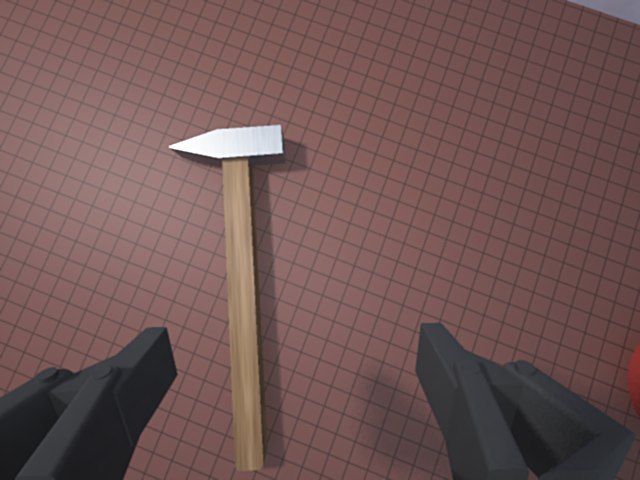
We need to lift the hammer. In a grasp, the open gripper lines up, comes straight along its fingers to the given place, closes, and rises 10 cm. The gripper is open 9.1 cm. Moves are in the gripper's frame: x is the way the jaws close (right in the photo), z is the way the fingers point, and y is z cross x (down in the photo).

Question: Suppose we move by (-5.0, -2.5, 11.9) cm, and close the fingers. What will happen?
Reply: It's held firmly, and lifts cleanly.

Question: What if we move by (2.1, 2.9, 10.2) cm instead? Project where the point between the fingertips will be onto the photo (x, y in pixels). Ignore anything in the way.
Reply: (336, 285)

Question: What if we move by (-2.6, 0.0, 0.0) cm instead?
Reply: (225, 351)
